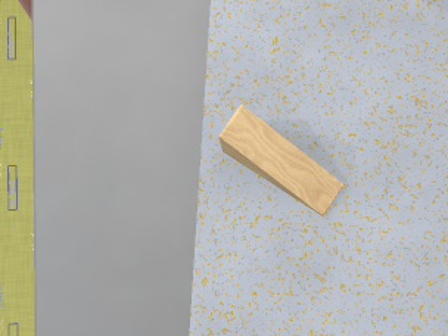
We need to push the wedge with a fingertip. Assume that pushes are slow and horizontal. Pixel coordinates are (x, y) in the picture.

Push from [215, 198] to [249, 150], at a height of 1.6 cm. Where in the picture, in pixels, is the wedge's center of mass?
[268, 154]

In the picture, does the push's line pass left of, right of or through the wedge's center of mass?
Left of it

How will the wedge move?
It slides, and turns clockwise by about 15° (seen from above).
